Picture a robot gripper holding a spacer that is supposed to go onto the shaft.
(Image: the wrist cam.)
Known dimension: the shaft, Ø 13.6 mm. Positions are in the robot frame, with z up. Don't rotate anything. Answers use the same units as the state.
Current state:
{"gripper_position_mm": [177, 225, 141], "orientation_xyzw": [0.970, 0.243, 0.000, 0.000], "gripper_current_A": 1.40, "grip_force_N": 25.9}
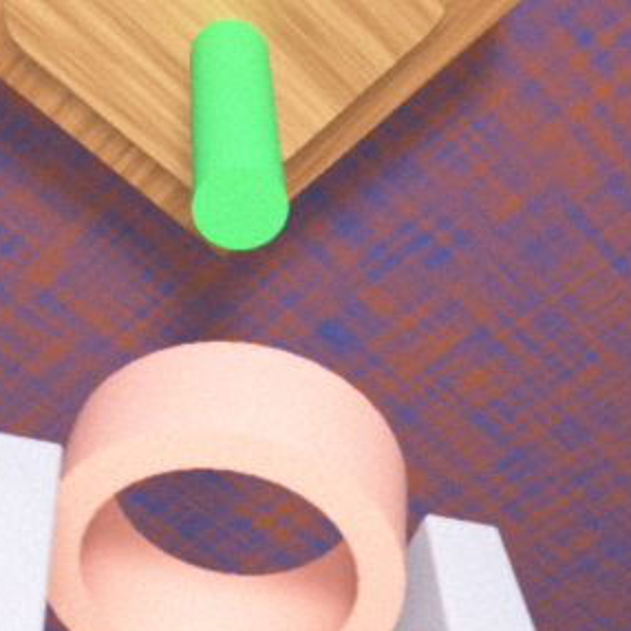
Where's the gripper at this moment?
[177, 225, 141]
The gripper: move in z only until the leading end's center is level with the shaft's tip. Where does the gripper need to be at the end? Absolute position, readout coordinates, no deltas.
[177, 225, 76]
